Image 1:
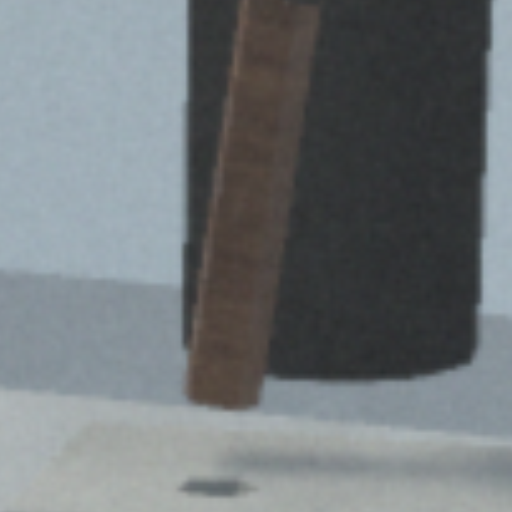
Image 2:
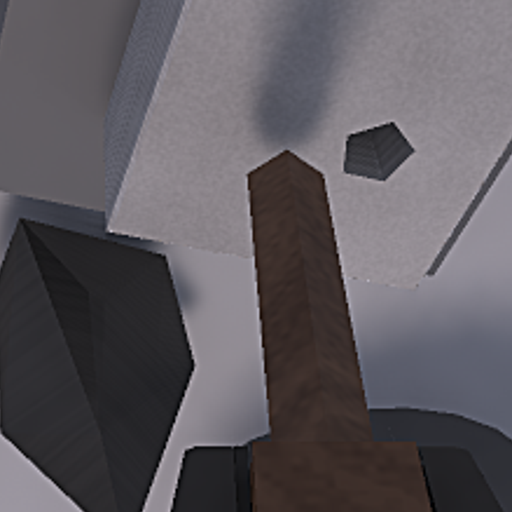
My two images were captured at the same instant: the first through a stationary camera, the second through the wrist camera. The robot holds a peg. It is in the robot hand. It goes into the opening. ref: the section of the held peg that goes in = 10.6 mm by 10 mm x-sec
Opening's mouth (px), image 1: (217, 487)
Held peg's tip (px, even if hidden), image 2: (284, 182)
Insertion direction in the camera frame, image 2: [-0.06, -0.74, 0.67]
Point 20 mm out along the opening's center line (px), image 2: (402, 246)
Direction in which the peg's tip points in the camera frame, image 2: [0.00, -0.64, 0.77]
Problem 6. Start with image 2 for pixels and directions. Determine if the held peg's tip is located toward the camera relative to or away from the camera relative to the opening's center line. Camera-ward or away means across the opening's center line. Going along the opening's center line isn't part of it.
Toward
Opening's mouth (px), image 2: (376, 152)
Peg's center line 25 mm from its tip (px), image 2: (298, 290)
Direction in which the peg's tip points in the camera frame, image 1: [-0.16, 0.96, 0.22]
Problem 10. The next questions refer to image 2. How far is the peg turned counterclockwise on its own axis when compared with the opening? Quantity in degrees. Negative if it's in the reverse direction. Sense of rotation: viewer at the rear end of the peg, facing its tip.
17
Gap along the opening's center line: 7.9 mm
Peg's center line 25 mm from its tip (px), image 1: (246, 219)
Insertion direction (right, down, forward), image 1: [-0.03, 0.96, 0.29]
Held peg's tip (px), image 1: (218, 404)
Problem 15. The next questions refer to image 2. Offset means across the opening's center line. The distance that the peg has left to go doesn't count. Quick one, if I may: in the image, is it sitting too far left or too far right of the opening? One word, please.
left
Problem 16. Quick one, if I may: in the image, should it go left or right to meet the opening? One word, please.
right
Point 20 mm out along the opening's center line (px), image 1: (219, 338)
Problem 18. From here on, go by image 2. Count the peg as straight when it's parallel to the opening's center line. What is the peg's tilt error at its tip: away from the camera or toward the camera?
The tip is off by 8° away from the camera.
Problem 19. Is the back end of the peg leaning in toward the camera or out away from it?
toward
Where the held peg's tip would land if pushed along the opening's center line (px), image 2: (277, 146)
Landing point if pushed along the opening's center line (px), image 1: (217, 461)
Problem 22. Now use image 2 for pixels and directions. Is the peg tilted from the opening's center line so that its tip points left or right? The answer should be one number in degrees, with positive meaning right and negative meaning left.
1
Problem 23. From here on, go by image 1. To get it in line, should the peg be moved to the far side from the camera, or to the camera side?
To the camera side, 14.7 mm.
